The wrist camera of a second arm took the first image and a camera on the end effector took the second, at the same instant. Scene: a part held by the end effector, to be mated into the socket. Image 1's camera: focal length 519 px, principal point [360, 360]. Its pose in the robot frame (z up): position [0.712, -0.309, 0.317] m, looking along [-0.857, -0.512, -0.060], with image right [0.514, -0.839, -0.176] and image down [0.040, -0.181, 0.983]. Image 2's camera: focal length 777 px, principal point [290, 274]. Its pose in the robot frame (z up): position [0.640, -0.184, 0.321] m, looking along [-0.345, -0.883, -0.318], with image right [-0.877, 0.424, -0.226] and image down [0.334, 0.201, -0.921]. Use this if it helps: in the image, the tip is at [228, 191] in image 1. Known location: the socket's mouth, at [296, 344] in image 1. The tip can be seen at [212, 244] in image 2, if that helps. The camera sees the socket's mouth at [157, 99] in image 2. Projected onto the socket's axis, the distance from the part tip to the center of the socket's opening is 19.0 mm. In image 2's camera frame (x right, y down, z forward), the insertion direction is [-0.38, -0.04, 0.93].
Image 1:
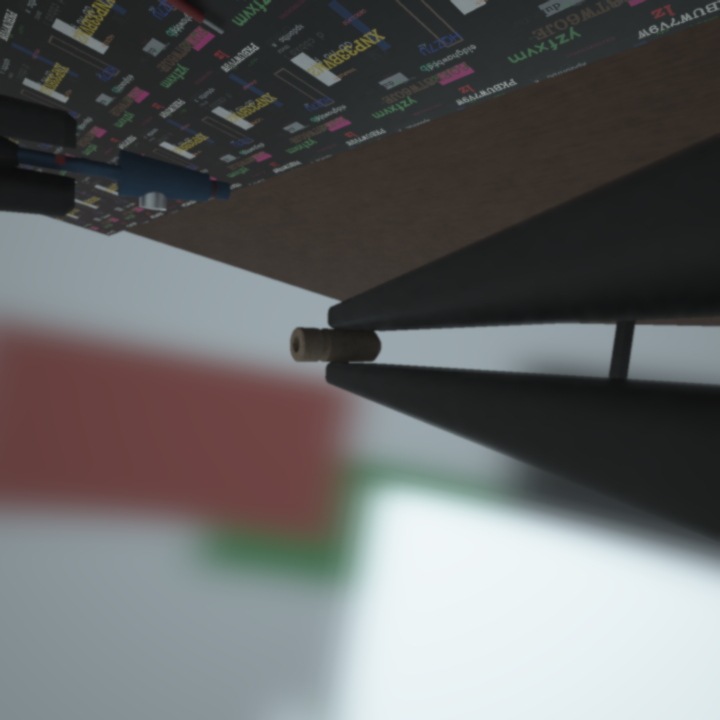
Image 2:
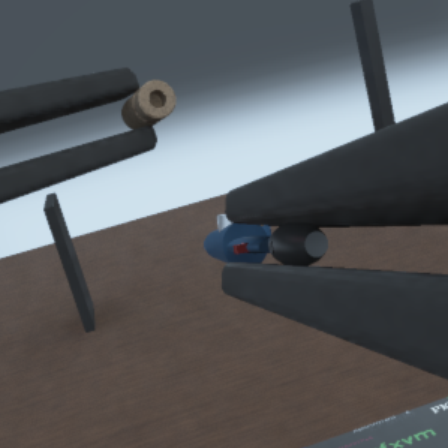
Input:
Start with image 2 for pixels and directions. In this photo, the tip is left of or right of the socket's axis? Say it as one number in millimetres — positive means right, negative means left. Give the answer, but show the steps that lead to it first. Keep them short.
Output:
Tip at [212, 244], socket at [157, 99]
Gap along the axis ≈ 19.0 mm
Pushed straight in, it lands at [189, 244]
Its miss has a component of 30.5 px right
Scale that way ≈ 4.26 px/mm
Offset = 30.5 / 4.26 = 7.2 mm
=> 7.2
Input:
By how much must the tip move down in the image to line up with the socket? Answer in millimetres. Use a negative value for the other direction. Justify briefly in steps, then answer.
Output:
Tip at [212, 244], socket at [157, 99]
Gap along the axis ≈ 19.0 mm
Pushed straight in, it lands at [189, 244]
Its miss has a component of 144.3 px down in the image
Scale that way ≈ 4.35 px/mm
Offset = 144.3 / 4.35 = 33.2 mm
=> -33.2
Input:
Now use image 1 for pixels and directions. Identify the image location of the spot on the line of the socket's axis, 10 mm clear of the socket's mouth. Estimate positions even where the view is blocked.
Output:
[257, 343]
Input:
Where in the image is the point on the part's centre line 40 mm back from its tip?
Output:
[12, 154]
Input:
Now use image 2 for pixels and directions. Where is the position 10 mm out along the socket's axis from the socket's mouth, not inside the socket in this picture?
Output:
[167, 91]
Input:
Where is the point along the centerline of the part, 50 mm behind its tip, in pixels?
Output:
[305, 244]
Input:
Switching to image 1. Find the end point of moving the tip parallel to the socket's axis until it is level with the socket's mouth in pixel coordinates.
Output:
[305, 205]
